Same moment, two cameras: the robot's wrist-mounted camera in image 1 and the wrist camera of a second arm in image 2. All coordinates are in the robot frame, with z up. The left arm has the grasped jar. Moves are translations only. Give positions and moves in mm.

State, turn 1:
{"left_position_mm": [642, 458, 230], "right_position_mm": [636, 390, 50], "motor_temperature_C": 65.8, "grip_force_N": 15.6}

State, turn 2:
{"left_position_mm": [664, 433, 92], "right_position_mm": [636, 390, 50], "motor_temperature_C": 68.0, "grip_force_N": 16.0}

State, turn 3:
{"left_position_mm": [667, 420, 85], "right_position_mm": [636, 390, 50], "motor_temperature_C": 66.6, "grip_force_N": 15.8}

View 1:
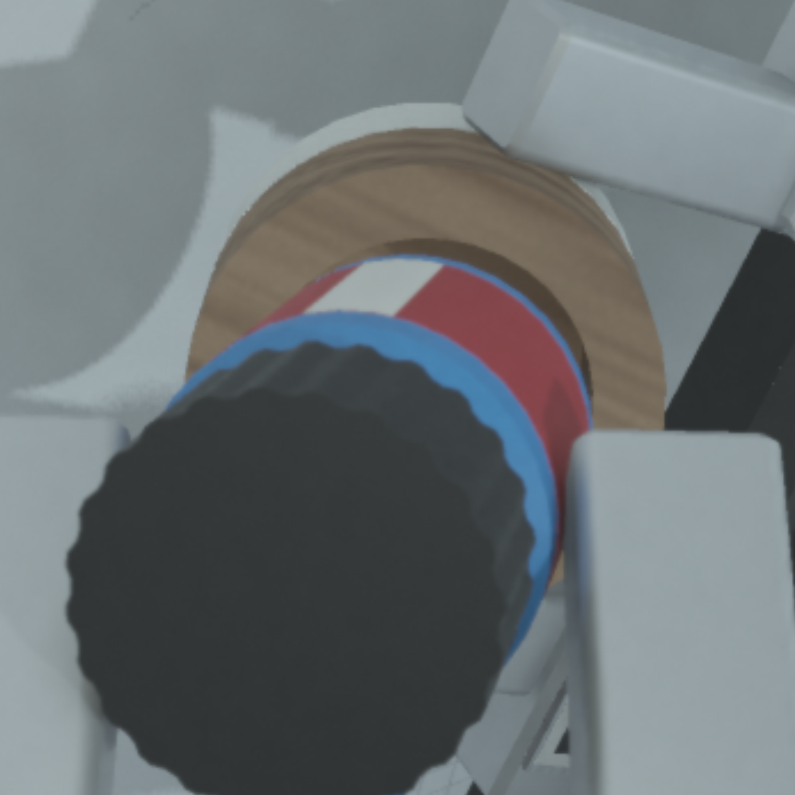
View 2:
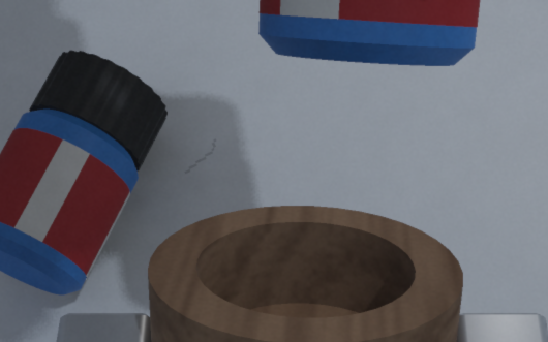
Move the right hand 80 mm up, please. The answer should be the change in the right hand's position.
[0, 0, 80]
